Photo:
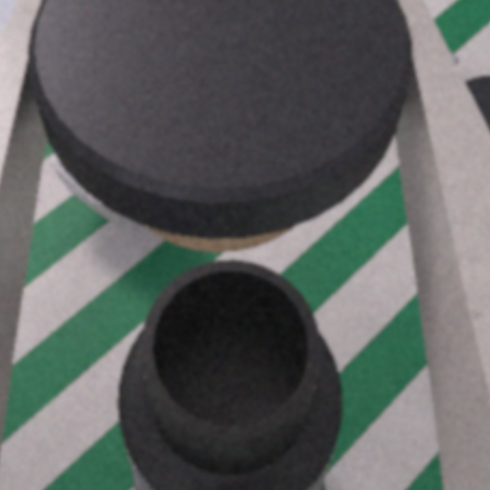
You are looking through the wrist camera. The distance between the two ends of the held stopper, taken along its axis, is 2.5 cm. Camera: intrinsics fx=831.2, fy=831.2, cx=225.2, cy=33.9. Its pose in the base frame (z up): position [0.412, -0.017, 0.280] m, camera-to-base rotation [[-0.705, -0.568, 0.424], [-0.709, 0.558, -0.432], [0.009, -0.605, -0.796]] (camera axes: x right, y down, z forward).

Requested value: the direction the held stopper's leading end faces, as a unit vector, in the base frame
[-0.05, 0.05, -1.00]
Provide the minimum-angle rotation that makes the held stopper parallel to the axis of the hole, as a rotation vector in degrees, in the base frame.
[0, 0, 0]
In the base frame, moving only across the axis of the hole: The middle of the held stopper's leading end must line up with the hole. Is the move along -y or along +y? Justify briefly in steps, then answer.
Move right ≈ 1.7 mm, along [-0.71, -0.71, 0.01]
Move farther from the camera ≈ 1.7 mm, along [0.70, -0.71, -0.07]
y: 1.7 × -0.71 + 1.7 × -0.71 = -2.4 mm
So: -y
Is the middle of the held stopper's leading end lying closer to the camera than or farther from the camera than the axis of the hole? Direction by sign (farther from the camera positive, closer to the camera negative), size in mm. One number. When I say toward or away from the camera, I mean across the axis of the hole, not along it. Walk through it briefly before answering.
Leading end at (220,152), hole at (230,343)
Gap along the axis ≈ 70.9 mm
Pushed straight in, it lands at (222,351)
Its miss has a component of 8.4 px closer to the camera
Scale that way ≈ 5.06 px/mm
Offset = 8.4 / 5.06 = 1.7 mm
So: -1.7
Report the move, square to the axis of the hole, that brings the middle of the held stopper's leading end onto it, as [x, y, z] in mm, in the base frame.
[0.0, -2.4, -0.1]
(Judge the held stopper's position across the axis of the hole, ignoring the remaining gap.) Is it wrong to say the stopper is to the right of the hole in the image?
Yes
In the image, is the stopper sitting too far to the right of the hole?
No
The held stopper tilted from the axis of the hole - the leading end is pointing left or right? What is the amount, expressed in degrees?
0°
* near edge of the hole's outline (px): (230,425)
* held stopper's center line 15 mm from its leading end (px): (220,82)
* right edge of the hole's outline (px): (308,343)
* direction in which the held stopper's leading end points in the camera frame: [0.00, 0.66, 0.75]
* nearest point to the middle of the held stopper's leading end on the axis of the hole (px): (233,141)
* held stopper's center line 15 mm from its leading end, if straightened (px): (220,82)
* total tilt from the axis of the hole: 0°
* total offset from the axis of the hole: 2.4 mm
